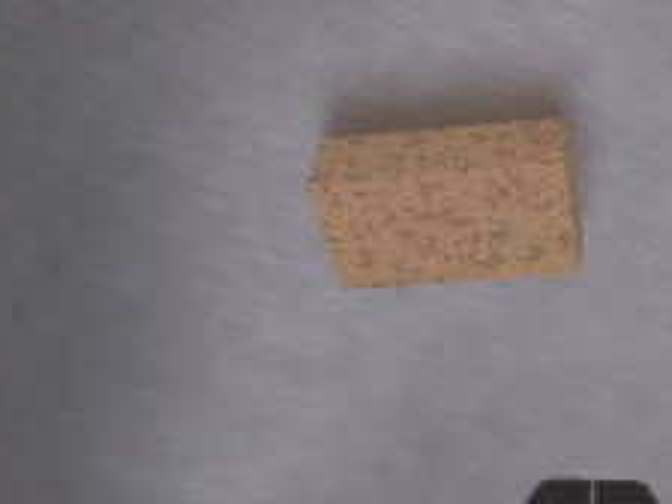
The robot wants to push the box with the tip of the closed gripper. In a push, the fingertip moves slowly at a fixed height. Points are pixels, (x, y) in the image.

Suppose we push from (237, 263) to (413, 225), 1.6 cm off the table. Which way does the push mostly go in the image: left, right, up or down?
right

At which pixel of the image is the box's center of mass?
(451, 205)

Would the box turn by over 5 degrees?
No
